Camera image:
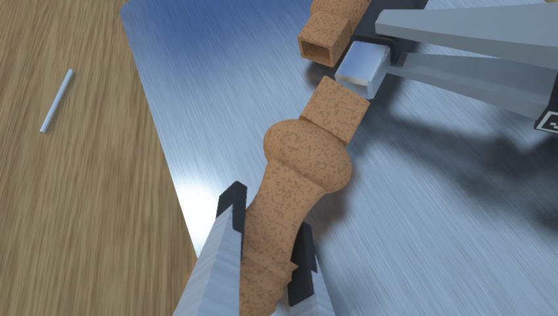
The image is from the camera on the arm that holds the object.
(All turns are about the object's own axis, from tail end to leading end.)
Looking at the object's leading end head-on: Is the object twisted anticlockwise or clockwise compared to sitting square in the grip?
clockwise
